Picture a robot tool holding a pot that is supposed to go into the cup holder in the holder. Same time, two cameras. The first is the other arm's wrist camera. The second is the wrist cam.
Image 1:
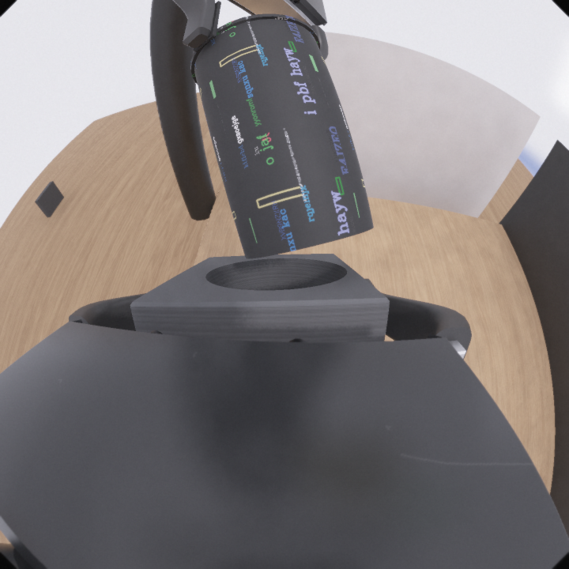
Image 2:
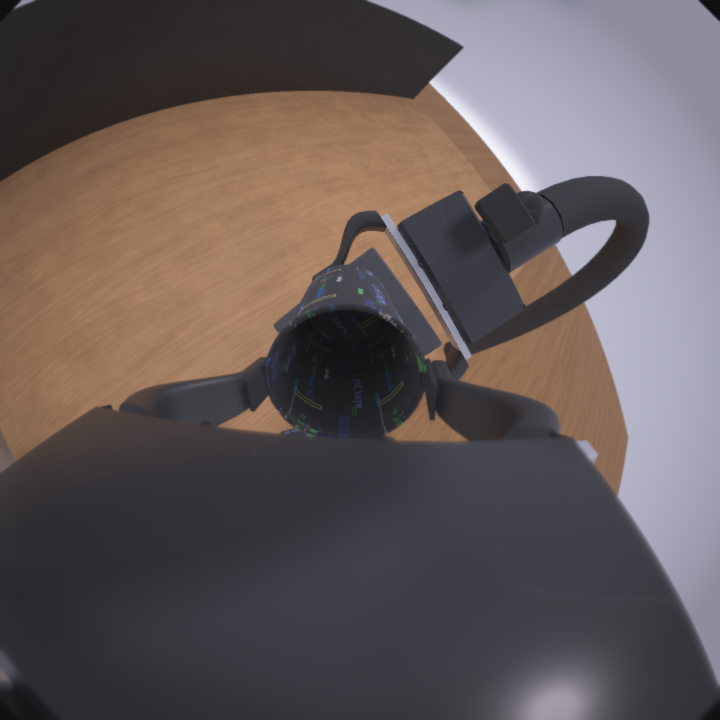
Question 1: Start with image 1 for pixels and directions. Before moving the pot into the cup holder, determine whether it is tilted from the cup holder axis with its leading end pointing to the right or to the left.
right

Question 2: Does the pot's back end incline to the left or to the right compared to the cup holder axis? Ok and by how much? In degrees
13 deg left

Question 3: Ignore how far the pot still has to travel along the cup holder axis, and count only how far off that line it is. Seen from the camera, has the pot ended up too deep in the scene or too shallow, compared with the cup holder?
Too shallow

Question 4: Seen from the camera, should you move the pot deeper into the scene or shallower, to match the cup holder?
Deeper

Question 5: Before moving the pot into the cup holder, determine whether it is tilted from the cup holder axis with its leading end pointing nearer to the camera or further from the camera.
nearer
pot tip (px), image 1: (309,240)
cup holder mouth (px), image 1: (276,269)
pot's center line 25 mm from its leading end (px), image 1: (293,181)
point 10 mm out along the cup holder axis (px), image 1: (275,247)
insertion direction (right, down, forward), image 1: [0.03, 0.96, 0.27]
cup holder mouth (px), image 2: (353,325)
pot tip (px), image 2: (346,305)
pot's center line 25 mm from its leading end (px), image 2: (346,319)
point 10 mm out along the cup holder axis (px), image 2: (352,328)
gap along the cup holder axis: 1.34 cm
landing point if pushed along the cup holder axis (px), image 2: (348,303)
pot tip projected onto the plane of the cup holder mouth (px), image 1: (309,272)

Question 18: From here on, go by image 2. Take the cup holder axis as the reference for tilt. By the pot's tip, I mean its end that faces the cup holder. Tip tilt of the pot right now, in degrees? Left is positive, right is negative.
+6°

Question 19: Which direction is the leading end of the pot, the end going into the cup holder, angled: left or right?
left

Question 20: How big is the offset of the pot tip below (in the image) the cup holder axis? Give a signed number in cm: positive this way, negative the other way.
-1.51

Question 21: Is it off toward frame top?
Yes
